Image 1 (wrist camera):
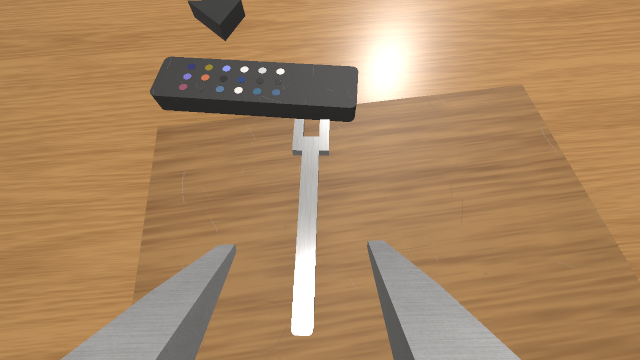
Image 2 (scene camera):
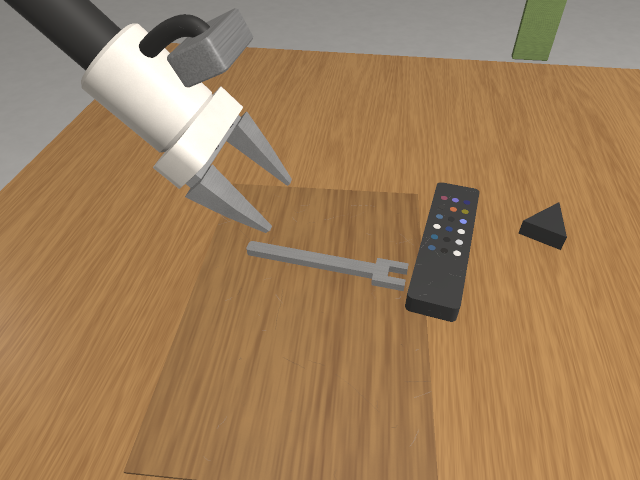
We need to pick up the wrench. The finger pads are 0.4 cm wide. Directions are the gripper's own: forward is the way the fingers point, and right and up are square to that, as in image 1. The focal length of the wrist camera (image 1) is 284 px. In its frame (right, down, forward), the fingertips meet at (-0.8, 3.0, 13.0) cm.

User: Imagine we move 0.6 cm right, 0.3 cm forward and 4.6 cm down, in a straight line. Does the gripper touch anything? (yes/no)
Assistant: no

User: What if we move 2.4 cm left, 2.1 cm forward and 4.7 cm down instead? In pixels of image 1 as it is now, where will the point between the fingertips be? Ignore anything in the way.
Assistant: (267, 298)

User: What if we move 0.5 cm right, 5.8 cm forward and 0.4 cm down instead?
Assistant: (315, 202)

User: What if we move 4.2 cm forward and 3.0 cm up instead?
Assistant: (303, 158)

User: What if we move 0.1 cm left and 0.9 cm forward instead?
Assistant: (300, 235)

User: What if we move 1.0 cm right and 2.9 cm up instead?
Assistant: (321, 185)

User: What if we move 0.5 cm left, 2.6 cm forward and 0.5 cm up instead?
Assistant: (294, 211)

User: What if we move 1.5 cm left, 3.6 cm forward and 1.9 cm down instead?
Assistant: (281, 240)
